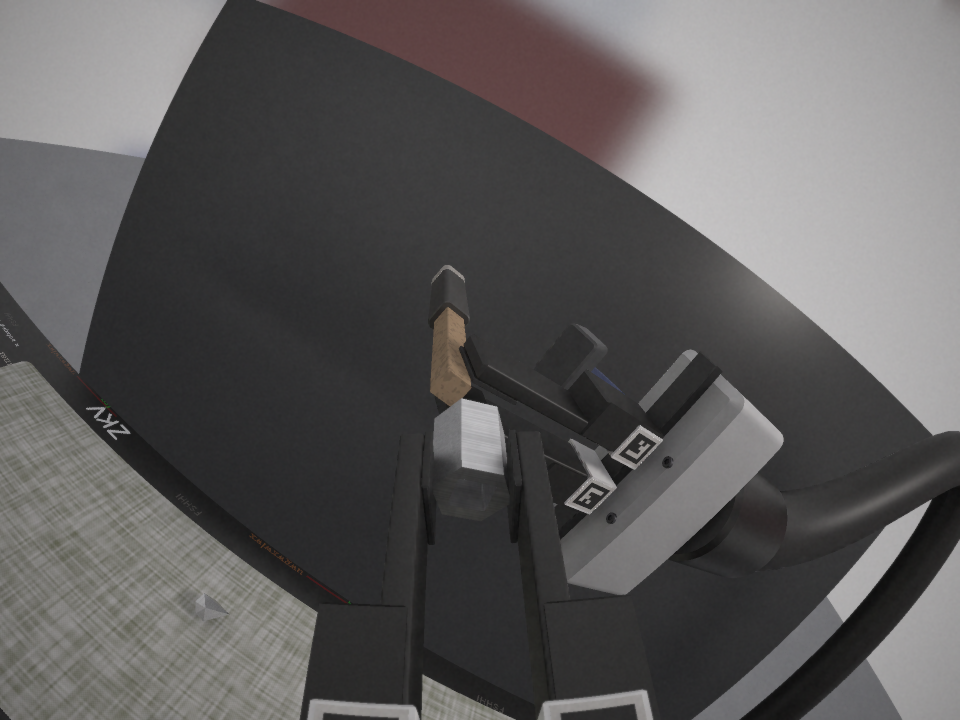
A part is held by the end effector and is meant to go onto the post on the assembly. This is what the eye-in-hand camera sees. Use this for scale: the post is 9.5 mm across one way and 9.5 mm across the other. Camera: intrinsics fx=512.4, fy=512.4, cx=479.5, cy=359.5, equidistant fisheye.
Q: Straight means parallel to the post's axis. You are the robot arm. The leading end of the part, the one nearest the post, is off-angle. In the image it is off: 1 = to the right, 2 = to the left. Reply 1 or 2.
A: 1
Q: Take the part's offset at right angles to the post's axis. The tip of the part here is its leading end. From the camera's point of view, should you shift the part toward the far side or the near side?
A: The near side
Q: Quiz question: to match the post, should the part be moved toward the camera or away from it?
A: Toward it
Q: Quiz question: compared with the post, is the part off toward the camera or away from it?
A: Away from it
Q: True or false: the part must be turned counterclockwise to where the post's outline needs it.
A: False
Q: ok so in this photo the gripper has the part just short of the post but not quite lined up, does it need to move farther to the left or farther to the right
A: farther to the left
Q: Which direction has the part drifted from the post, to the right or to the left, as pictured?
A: It has drifted to the right.
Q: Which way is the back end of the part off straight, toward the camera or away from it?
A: Away from the camera, by 10°.
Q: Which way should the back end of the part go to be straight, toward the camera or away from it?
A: Toward the camera, by 10°.
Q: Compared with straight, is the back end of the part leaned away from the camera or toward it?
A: Away from the camera
